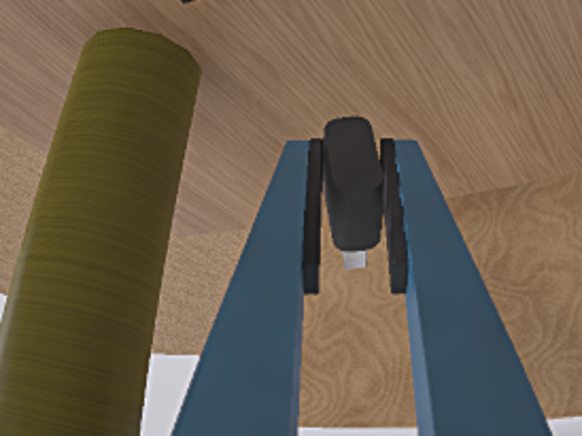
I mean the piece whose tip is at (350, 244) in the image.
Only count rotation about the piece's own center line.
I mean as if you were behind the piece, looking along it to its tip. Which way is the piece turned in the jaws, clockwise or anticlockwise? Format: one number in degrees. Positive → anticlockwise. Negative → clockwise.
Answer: 9

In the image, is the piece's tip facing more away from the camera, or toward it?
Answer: away

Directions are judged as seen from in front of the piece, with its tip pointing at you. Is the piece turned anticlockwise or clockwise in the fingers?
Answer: clockwise
